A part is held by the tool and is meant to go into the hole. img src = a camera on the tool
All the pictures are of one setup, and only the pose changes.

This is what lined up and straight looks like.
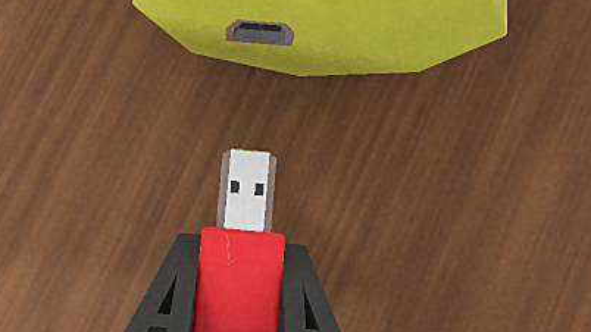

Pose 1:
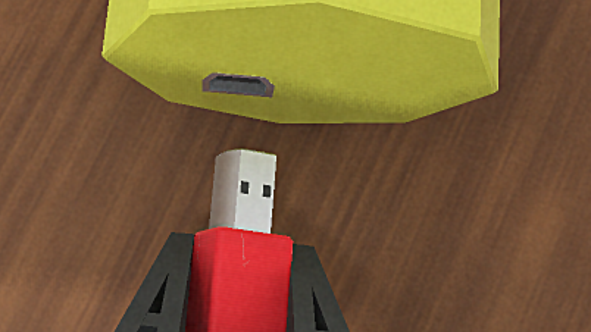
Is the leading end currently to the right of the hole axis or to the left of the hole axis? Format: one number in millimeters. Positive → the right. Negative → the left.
2.6
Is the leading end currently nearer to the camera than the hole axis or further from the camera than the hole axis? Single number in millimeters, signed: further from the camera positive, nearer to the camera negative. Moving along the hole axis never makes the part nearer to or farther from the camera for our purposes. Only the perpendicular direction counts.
5.2
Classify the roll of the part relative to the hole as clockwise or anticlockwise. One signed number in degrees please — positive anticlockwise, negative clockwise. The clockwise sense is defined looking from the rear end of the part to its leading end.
-21
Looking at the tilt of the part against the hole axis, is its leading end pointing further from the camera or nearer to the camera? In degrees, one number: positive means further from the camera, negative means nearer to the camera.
0
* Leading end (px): (249, 155)
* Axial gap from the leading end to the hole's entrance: 9.3 mm
